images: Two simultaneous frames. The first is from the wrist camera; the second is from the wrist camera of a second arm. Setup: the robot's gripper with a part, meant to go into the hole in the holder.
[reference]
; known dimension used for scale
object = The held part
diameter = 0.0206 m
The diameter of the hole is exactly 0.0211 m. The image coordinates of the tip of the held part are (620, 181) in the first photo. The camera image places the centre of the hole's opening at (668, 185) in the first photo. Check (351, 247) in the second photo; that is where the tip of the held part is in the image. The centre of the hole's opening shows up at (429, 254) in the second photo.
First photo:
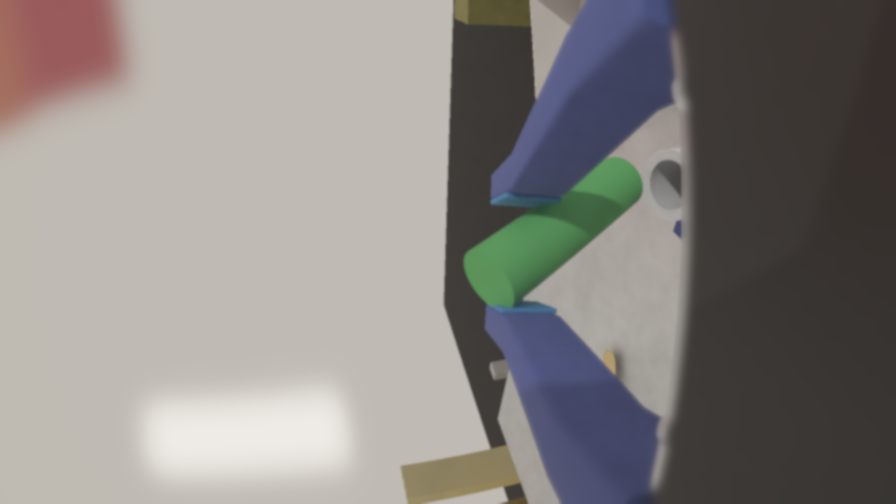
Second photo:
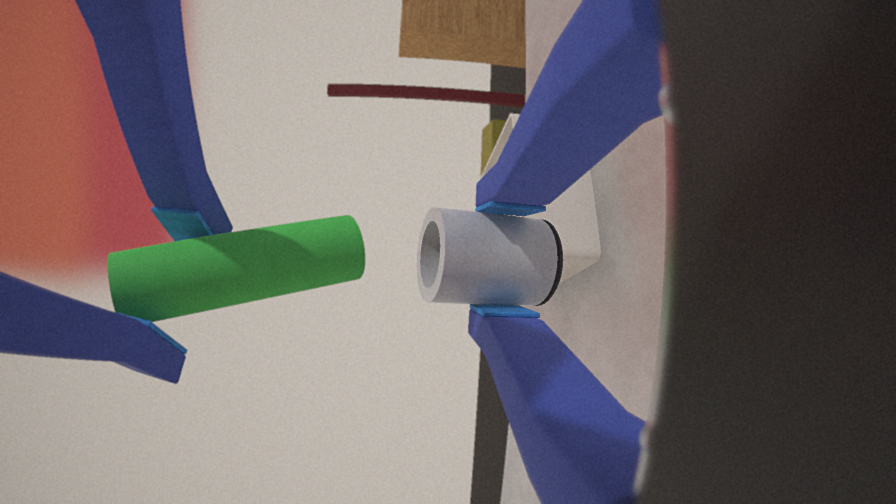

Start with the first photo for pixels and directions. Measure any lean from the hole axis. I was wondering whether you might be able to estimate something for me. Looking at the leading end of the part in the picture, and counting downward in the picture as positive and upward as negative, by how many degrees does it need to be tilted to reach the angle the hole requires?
+19°
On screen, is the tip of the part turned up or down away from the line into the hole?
up
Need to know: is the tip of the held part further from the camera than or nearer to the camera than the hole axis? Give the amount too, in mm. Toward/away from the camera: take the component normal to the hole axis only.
further, 6 mm
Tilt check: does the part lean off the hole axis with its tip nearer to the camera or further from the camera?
further
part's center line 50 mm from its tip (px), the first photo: (539, 243)
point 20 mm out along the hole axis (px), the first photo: (638, 189)
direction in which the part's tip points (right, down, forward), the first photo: [0.75, -0.49, 0.44]
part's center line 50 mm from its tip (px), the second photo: (192, 276)
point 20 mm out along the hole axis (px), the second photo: (365, 249)
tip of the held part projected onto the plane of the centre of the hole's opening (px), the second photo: (423, 252)
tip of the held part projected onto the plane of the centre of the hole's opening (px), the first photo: (657, 177)
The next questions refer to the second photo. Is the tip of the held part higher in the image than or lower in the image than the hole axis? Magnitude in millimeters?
0 mm
